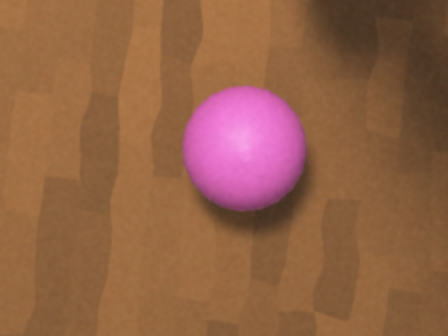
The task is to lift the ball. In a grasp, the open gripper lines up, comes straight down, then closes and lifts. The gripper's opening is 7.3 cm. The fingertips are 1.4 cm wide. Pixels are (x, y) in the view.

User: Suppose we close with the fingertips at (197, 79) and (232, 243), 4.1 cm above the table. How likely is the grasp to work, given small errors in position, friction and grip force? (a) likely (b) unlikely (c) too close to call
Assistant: c
